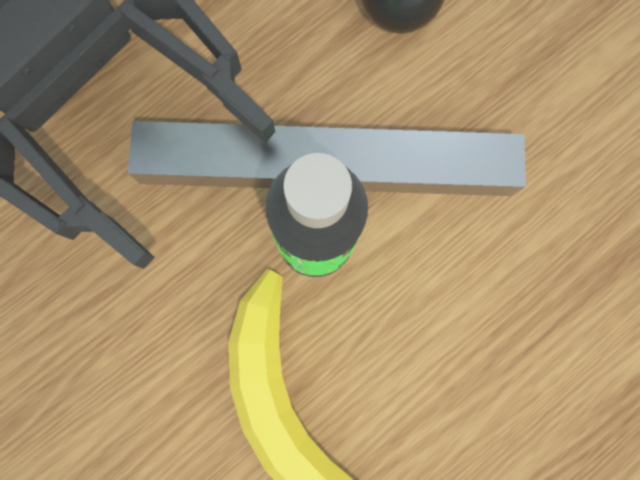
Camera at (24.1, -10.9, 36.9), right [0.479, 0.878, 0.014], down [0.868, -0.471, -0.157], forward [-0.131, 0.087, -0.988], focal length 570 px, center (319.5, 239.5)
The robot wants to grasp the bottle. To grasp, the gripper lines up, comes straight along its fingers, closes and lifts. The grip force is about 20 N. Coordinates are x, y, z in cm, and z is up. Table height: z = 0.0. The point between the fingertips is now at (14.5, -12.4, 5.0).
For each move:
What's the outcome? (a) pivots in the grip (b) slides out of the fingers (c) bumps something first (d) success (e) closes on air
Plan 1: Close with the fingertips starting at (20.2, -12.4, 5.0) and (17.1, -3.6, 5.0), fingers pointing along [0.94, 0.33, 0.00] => c
